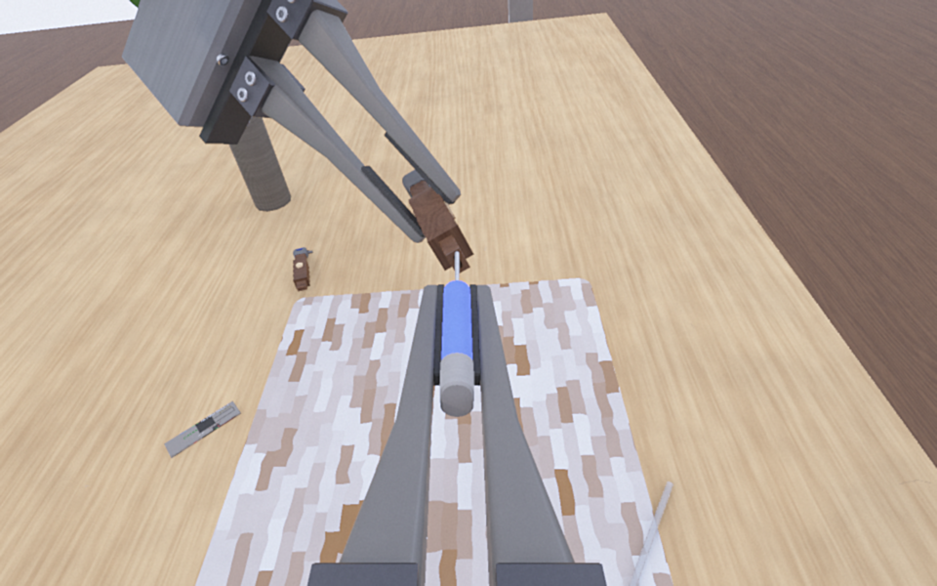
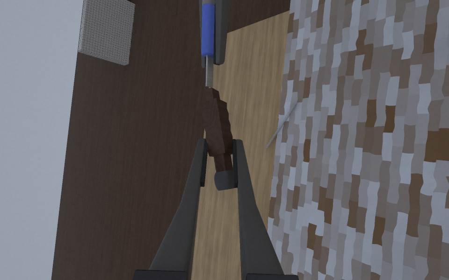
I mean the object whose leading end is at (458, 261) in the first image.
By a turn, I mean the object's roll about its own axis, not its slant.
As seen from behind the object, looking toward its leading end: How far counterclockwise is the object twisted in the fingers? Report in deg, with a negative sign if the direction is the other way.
29
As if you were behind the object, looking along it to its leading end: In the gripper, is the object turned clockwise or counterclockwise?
Counterclockwise
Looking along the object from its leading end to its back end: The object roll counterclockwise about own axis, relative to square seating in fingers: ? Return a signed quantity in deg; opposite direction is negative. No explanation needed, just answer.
-29
